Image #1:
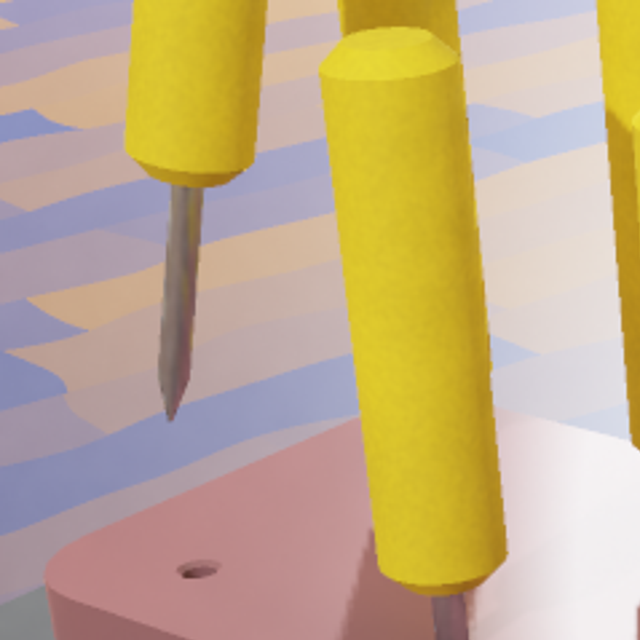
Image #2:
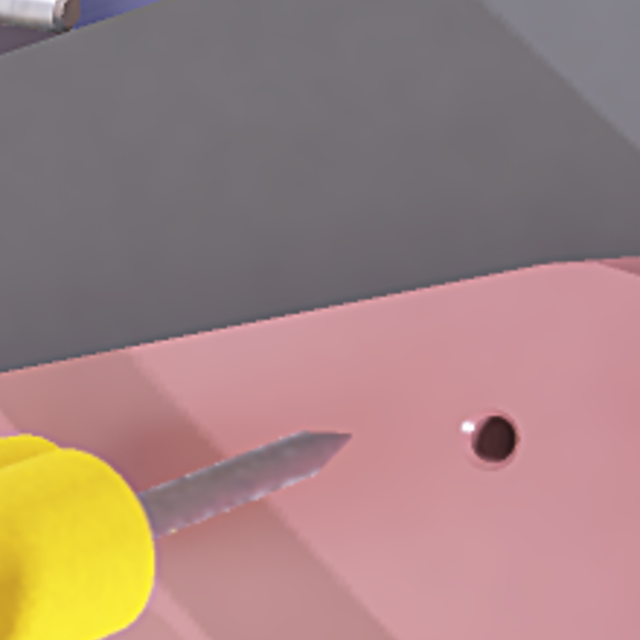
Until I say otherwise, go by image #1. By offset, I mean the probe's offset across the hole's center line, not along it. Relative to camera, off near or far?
Near
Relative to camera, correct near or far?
Far
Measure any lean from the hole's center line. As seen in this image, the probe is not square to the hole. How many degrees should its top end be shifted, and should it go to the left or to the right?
12 degrees, to the left
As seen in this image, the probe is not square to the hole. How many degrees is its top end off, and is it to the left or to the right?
12 degrees, to the right
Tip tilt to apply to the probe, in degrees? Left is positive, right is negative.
-12°
